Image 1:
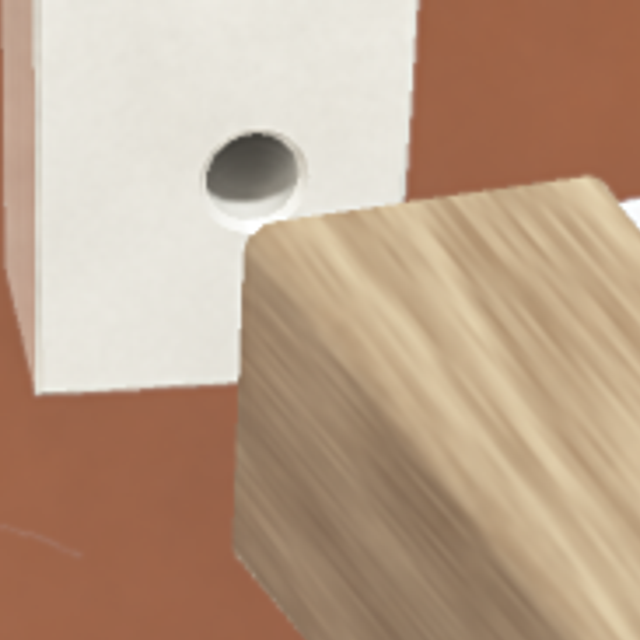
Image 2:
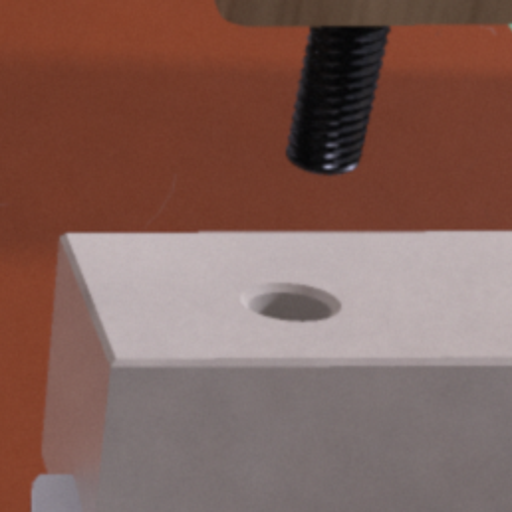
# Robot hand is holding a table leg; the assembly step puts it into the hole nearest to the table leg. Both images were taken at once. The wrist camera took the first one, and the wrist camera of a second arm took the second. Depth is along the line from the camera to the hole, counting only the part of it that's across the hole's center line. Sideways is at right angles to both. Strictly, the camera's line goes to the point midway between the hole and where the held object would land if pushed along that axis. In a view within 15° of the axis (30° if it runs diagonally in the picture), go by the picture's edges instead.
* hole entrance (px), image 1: (253, 181)
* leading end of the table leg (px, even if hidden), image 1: (324, 261)
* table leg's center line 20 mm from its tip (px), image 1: (430, 390)
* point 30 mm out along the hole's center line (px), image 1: (326, 369)
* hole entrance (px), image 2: (290, 301)
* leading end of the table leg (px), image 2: (322, 158)
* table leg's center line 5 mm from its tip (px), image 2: (334, 101)
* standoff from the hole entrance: 13.7 mm
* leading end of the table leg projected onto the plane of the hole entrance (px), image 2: (298, 315)
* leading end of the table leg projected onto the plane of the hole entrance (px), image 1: (291, 180)
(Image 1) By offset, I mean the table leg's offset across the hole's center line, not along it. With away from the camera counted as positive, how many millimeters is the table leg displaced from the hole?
1.2 mm
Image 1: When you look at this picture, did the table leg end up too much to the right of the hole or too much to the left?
right
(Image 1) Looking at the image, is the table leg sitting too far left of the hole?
No
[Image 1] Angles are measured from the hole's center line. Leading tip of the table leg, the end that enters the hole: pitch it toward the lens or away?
Away
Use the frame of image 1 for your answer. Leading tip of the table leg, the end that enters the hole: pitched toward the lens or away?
Toward the lens
